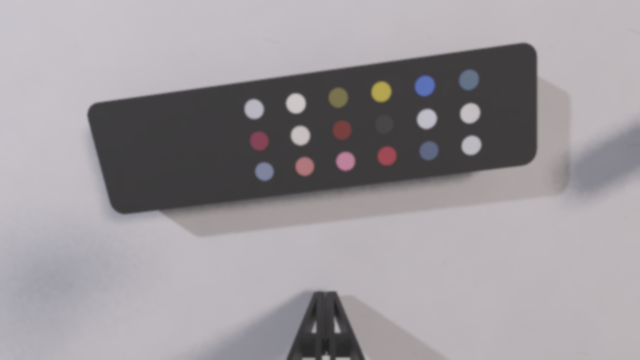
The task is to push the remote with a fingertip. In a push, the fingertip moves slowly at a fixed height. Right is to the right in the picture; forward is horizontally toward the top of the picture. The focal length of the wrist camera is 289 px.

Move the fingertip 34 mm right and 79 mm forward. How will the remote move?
It slides, and turns counterclockwise by about 15° (seen from above).

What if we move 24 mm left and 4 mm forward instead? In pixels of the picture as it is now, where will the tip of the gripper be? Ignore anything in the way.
(276, 292)
